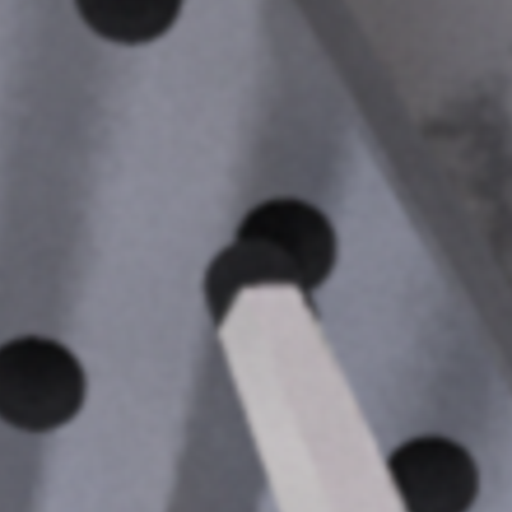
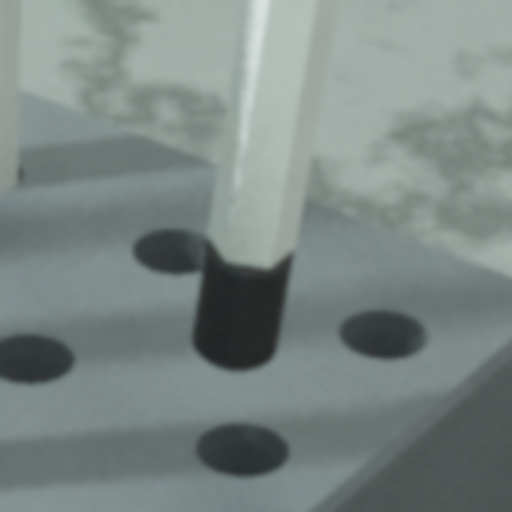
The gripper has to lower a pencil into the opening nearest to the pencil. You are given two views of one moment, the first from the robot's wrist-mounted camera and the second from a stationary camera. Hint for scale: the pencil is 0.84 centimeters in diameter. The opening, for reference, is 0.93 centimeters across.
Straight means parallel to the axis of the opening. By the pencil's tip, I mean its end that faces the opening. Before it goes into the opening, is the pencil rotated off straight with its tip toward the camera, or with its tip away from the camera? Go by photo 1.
It's rotated with its tip away from the camera.

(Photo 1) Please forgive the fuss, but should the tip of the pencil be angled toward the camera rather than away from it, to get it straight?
Yes

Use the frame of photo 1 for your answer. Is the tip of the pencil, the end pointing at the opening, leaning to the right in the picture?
No

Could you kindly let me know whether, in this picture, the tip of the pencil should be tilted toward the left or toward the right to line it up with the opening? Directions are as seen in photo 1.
The tip should be tilted toward the right.

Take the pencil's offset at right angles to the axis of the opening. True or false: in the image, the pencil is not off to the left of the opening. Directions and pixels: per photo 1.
False

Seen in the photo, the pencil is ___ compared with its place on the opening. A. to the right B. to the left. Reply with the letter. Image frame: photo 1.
B
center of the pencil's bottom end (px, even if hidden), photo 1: [251, 282]
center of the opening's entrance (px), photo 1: [286, 247]
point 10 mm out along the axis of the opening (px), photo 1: [284, 281]
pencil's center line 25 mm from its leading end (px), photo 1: [287, 373]
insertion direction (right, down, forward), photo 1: [-0.14, -0.39, 0.91]
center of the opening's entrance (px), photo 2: [242, 449]
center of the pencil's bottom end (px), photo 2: [233, 350]
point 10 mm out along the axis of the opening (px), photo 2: [248, 365]
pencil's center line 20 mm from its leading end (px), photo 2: [260, 187]
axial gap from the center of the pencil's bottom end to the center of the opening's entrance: 10.0 mm
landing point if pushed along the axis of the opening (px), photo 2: [227, 434]
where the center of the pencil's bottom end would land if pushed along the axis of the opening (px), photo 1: [253, 249]
